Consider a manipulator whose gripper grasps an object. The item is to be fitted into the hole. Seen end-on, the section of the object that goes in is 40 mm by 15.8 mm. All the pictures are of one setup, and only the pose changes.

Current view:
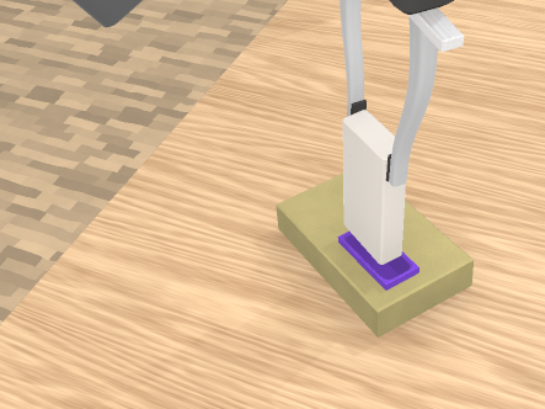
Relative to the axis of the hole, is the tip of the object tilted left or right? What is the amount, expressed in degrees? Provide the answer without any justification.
left, 2°
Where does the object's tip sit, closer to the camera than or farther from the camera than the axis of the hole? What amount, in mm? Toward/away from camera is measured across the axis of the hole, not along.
farther, 5.6 mm
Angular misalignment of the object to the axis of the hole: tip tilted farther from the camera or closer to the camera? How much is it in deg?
farther, 3°

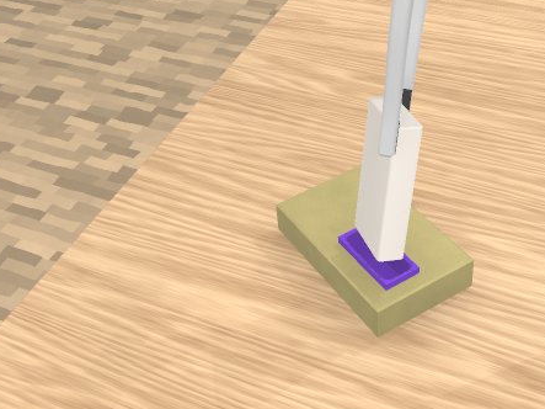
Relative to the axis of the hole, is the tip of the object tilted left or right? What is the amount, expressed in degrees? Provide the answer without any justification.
left, 7°
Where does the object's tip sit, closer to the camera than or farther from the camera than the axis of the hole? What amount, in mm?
closer, 4.7 mm
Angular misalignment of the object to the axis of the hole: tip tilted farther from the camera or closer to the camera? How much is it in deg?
closer, 12°

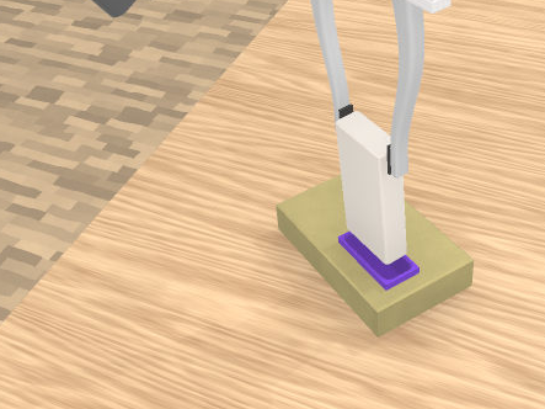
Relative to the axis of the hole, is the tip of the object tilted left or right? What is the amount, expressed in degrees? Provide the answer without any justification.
right, 3°
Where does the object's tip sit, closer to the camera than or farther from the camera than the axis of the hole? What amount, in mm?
farther, 5.9 mm
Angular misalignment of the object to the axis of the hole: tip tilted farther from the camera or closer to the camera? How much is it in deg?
farther, 2°

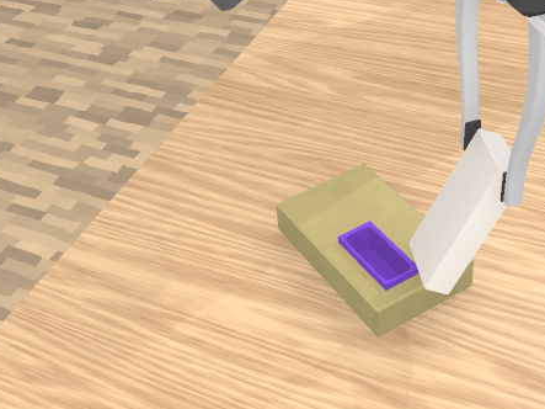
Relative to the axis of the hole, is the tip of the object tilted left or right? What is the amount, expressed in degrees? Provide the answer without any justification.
left, 26°
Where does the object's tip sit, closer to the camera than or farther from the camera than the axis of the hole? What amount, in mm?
closer, 19.5 mm
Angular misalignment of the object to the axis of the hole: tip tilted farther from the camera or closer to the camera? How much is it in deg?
closer, 12°

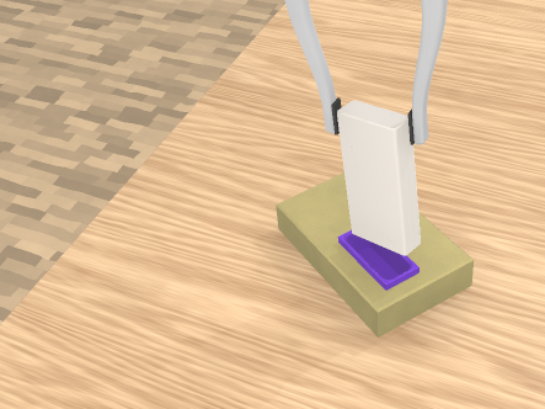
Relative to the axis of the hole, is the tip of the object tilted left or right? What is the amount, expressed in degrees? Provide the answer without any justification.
right, 4°
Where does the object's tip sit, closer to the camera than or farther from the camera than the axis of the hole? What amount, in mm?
closer, 1.2 mm
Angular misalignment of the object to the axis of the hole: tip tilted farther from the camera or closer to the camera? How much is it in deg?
closer, 8°

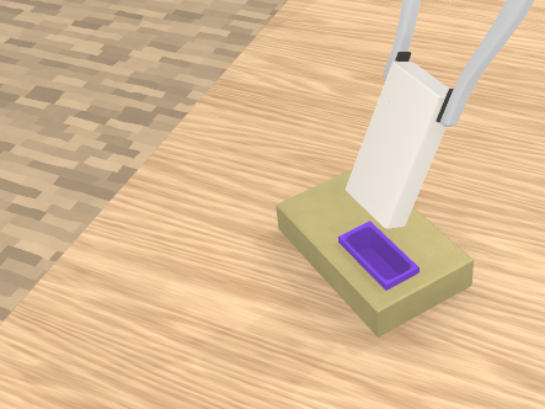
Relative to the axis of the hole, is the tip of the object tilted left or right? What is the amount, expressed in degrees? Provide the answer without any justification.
left, 20°
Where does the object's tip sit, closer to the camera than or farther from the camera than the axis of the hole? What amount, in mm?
farther, 2.0 mm
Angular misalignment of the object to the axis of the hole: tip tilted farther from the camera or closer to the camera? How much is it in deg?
closer, 13°
